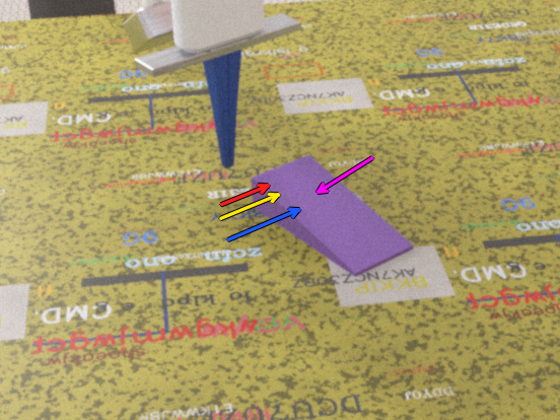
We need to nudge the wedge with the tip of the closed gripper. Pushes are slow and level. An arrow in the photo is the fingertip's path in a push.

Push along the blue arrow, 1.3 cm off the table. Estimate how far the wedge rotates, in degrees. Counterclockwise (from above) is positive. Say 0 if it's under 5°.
0
